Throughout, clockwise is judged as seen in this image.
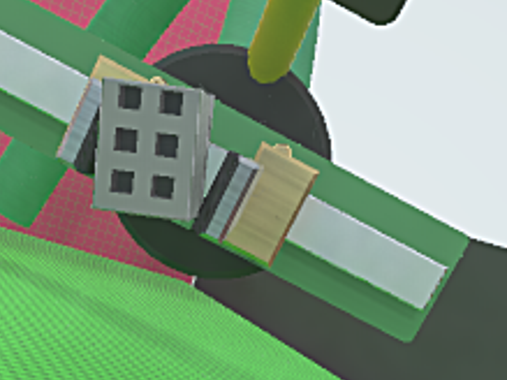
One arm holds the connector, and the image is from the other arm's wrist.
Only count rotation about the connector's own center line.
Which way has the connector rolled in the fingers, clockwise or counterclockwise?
counterclockwise
